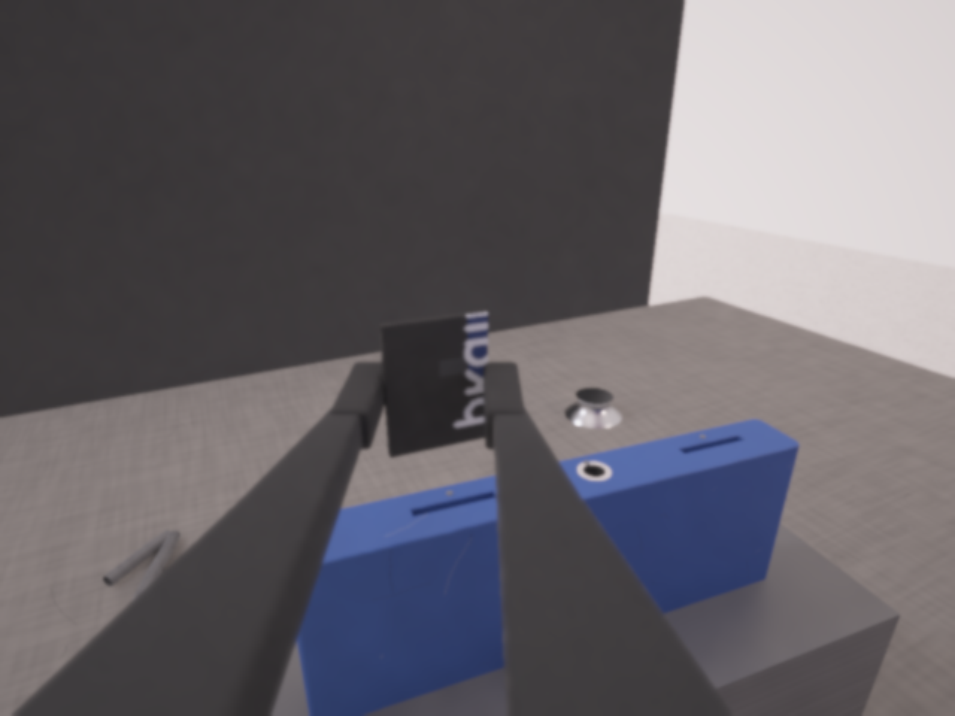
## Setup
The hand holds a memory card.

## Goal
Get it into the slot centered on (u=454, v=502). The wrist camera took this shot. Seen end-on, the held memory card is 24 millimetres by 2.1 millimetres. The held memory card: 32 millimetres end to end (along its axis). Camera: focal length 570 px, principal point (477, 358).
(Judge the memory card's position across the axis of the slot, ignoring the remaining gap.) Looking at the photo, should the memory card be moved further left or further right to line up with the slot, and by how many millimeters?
Further right, 4 mm
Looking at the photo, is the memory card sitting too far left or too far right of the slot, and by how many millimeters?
Too far left, 4 mm
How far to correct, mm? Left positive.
-4 mm
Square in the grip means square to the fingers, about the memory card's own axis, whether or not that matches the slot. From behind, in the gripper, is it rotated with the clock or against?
against
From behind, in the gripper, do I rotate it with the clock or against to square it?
with
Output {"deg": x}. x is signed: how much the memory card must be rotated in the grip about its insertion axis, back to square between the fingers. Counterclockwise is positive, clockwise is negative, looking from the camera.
{"deg": -22}
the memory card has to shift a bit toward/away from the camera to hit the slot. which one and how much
away, 16 mm
